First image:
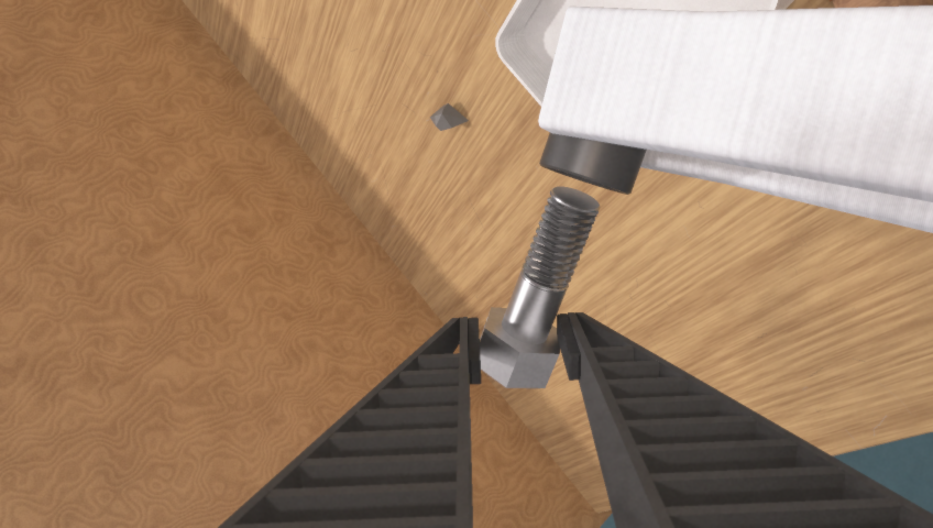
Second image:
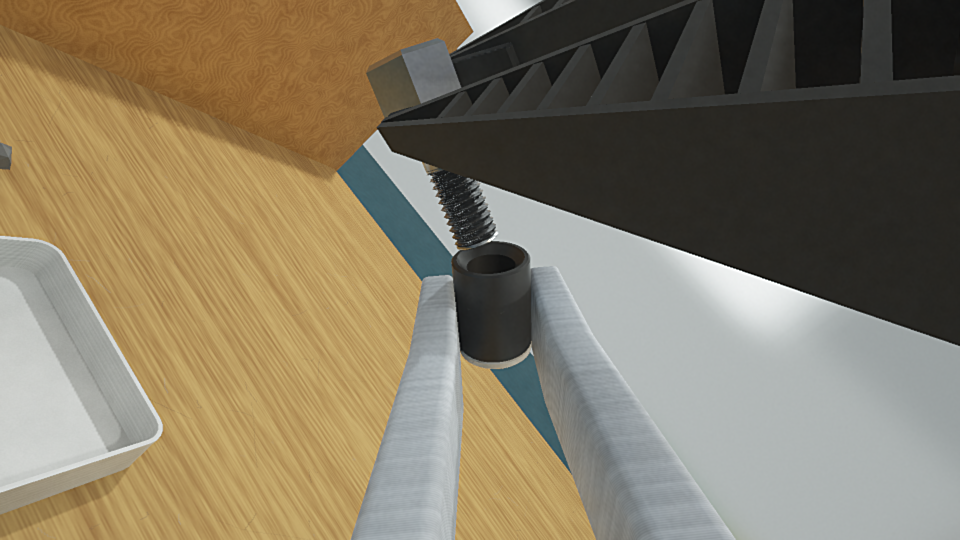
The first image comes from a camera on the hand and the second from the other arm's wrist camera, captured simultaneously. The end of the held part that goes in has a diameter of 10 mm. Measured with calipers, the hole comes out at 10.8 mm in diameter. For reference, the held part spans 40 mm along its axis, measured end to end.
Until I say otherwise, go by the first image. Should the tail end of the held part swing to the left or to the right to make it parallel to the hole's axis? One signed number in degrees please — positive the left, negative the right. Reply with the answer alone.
-2

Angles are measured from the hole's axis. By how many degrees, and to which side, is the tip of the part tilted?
2° to the right

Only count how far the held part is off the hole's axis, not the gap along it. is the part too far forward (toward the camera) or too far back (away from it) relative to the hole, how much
too far back, 3 mm

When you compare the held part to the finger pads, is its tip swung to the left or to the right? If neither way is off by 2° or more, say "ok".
Right

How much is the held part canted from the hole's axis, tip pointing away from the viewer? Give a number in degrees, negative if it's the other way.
-19

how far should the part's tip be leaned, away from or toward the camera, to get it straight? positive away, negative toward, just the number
+19°
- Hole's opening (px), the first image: (584, 180)
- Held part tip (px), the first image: (576, 197)
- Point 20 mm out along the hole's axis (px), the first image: (547, 284)
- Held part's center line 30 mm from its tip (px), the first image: (524, 329)
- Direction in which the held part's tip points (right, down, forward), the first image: [0.28, -0.85, -0.44]
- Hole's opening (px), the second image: (490, 257)
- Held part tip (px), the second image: (477, 241)
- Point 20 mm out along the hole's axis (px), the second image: (485, 167)
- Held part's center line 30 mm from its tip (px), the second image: (424, 104)
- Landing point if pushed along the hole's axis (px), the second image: (478, 255)
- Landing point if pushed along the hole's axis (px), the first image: (582, 180)

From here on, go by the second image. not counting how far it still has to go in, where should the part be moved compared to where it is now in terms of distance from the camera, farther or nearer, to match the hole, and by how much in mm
nearer, 1 mm

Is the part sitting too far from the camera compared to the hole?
Yes
